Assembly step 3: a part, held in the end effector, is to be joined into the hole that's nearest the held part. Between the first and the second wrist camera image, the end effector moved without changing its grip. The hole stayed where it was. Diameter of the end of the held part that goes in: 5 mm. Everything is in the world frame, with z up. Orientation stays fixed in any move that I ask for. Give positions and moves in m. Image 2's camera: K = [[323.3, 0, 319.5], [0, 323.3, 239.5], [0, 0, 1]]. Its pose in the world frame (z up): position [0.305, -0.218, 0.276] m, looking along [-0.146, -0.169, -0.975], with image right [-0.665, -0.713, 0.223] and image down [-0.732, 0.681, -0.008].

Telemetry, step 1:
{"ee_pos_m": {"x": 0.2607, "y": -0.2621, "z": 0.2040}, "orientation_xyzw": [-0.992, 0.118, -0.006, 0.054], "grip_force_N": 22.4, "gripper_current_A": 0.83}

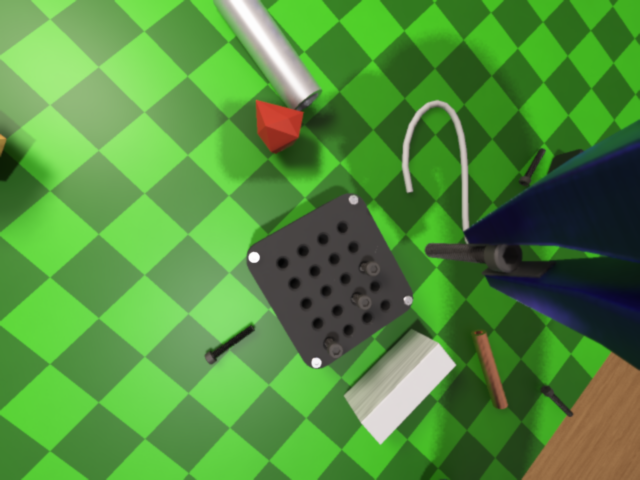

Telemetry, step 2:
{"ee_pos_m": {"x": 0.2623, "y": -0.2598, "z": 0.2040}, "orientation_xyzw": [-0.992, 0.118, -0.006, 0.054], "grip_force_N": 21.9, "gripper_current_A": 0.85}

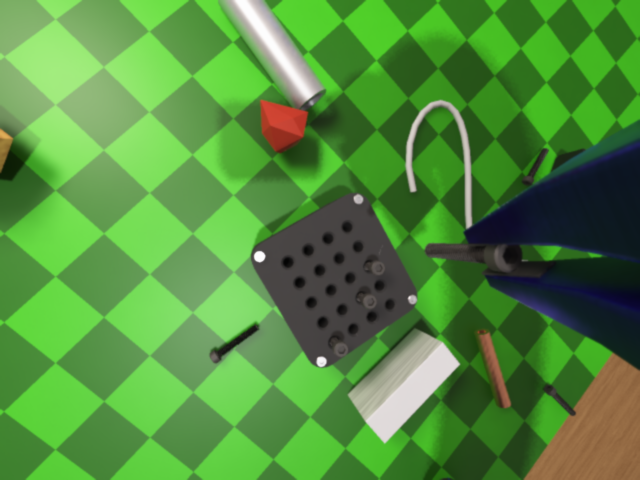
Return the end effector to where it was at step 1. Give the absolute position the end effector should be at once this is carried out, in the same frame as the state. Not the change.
{"x": 0.2607, "y": -0.2621, "z": 0.2040}
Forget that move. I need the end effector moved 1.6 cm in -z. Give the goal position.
{"x": 0.2623, "y": -0.2598, "z": 0.1880}
